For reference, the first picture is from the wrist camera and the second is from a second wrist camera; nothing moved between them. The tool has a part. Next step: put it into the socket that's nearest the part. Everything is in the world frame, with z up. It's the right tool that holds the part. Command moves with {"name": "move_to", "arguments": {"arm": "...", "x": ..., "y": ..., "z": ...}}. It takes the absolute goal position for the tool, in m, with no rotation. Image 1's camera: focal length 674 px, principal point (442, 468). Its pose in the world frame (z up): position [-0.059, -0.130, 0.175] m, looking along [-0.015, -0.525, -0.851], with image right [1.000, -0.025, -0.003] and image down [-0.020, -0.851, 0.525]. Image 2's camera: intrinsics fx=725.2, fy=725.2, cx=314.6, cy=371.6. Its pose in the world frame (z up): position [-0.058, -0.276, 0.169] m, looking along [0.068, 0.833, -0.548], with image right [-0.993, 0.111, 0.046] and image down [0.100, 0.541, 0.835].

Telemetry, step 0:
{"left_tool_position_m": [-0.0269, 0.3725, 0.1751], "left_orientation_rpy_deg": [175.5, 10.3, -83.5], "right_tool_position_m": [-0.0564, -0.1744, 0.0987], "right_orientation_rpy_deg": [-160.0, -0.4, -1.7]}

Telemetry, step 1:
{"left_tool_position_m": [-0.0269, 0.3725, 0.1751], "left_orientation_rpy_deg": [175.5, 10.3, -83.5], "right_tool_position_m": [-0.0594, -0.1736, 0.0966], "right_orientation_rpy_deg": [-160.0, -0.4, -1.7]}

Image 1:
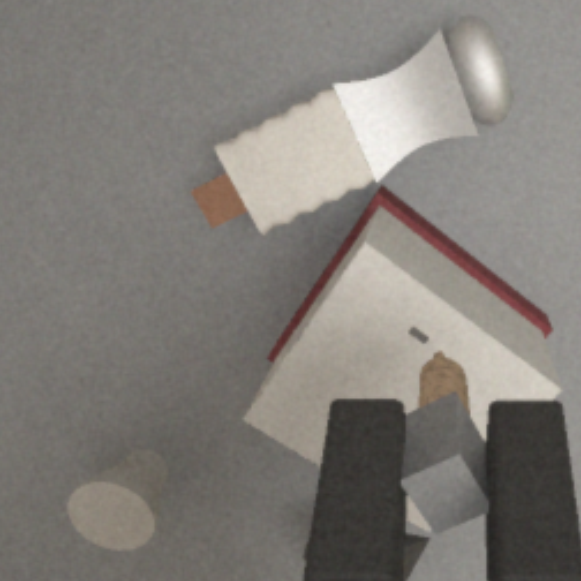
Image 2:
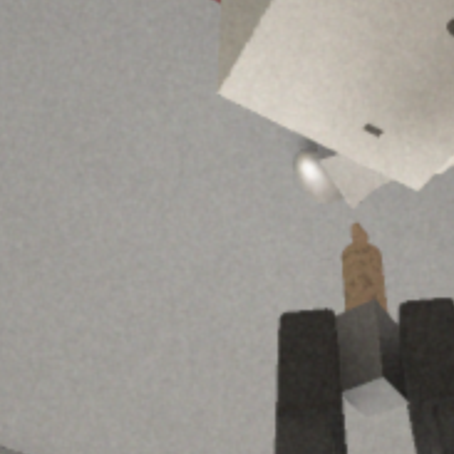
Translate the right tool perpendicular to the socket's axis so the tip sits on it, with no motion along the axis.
{"name": "move_to", "arguments": {"arm": "right", "x": -0.0644, "y": -0.1776, "z": 0.0966}}
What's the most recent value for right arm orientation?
[-160.0, -0.4, -1.7]
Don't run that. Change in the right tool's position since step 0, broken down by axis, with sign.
[-0.0030, 0.0008, -0.0021]
